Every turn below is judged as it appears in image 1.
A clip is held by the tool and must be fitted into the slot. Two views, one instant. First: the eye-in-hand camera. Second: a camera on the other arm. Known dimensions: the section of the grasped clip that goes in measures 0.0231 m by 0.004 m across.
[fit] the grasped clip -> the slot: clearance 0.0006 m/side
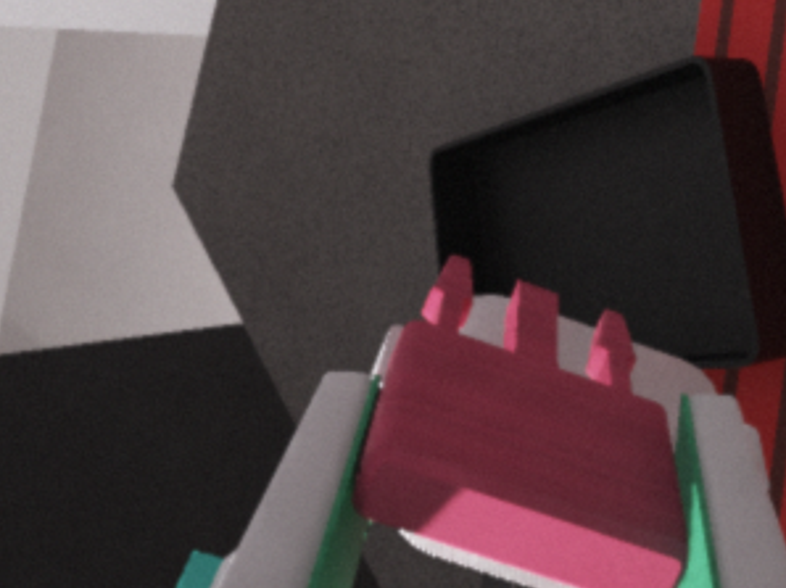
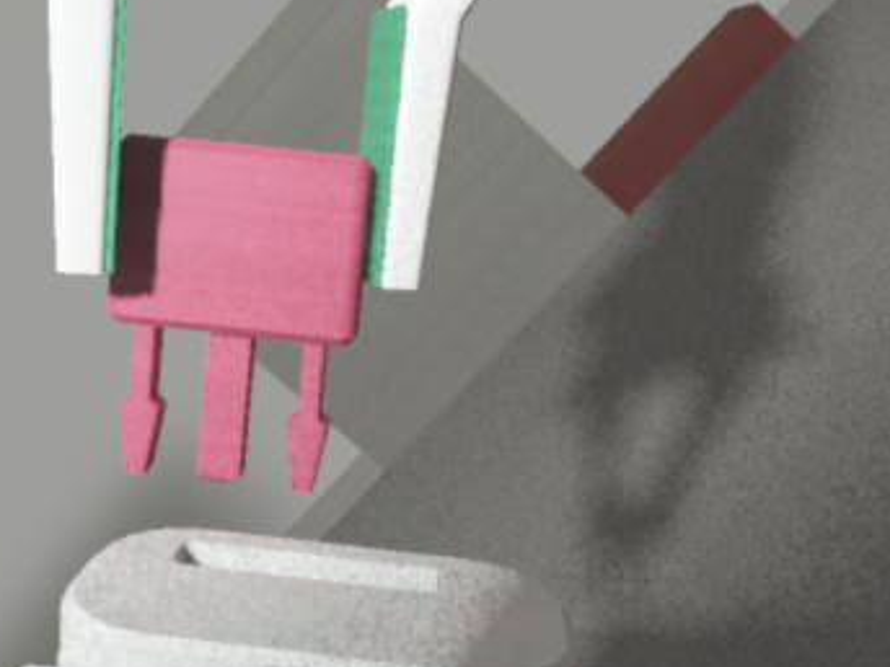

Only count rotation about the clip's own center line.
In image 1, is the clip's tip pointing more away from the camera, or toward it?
Away
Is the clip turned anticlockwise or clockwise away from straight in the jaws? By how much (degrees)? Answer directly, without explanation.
Clockwise, 17.9°
